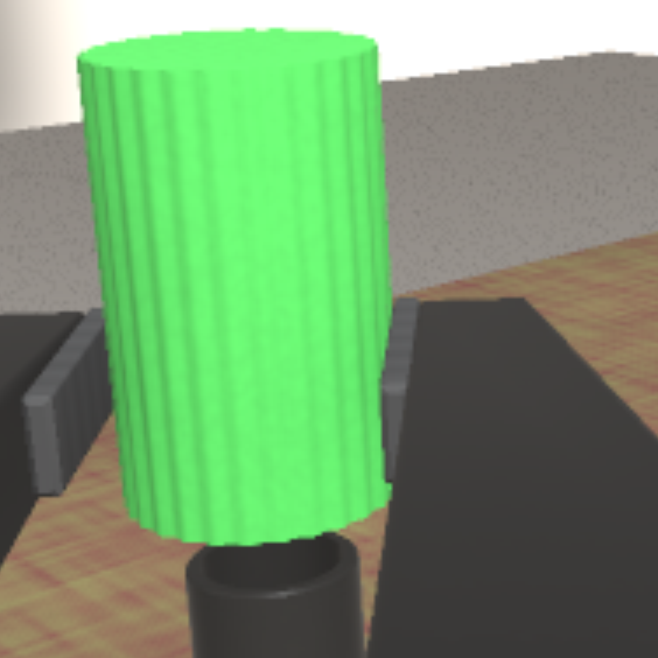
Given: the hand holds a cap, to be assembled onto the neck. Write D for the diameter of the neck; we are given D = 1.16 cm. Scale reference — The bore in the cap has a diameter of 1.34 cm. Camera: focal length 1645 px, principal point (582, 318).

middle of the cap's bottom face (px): (264, 487)
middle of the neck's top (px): (272, 558)
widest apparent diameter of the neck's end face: 175 px
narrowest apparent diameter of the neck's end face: 68 px
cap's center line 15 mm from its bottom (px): (247, 268)
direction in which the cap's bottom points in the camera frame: [0.02, 0.95, 0.30]
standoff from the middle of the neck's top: 5.4 mm
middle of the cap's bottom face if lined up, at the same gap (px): (266, 482)
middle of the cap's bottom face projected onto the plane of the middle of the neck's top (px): (270, 563)
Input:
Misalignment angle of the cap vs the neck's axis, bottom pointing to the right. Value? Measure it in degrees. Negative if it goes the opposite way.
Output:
0
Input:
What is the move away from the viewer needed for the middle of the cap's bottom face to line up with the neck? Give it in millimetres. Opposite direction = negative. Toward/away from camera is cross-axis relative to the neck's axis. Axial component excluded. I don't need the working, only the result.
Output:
0.8
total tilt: 2°
